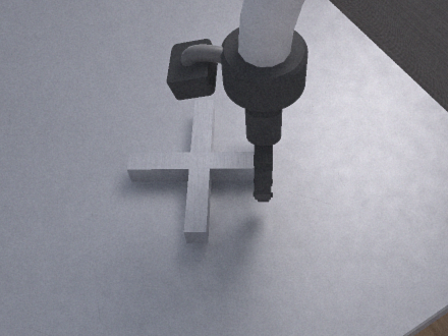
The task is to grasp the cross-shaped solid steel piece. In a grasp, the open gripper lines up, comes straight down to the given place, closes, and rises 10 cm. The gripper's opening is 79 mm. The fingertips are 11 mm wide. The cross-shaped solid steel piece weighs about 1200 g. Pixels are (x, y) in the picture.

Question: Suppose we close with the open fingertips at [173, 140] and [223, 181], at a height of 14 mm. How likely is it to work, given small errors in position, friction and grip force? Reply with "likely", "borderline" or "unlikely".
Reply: likely
